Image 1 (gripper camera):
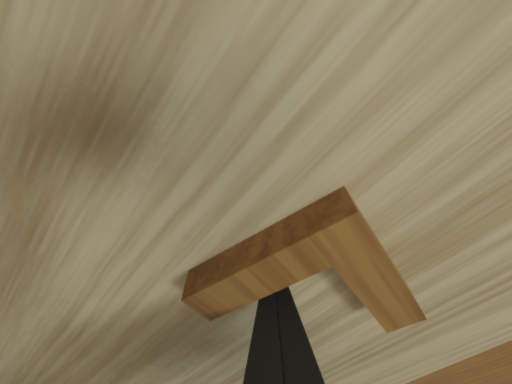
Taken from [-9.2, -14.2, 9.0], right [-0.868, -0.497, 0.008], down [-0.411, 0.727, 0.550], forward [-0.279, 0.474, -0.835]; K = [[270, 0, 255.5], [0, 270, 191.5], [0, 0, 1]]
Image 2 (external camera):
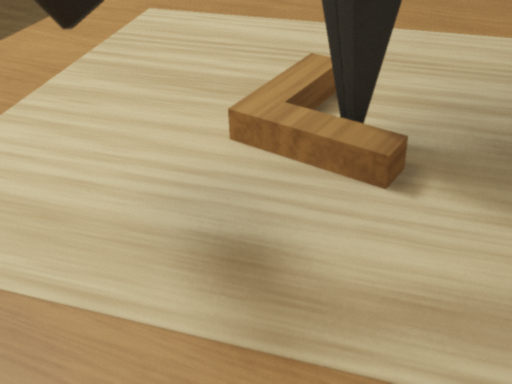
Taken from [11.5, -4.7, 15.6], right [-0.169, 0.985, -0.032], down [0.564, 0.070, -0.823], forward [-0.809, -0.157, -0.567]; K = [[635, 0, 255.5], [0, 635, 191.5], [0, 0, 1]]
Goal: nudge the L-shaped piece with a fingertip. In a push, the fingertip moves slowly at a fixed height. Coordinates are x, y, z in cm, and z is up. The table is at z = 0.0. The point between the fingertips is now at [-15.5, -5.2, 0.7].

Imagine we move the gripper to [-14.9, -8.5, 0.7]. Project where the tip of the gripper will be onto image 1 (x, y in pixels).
[304, 237]

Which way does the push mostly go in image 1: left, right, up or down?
up

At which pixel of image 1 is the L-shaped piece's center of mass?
[316, 268]

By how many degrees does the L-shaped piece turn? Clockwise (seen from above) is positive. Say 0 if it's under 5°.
25

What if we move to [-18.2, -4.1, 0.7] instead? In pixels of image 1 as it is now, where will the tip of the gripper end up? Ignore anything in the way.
[305, 314]

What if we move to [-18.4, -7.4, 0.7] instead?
[349, 280]
